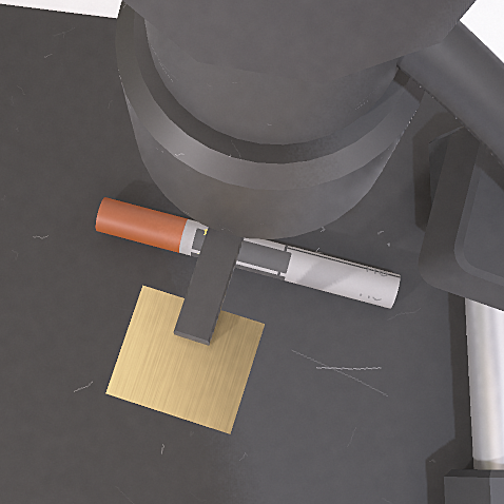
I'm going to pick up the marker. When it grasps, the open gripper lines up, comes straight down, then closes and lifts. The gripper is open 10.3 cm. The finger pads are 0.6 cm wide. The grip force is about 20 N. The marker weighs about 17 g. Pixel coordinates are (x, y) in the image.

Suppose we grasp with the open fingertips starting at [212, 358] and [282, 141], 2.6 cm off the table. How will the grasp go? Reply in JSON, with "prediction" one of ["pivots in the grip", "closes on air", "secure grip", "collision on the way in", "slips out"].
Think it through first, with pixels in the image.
Way in: clear.
Between the pads: nothing. They close 1.0 cm short of it.
Answer: {"prediction": "closes on air"}
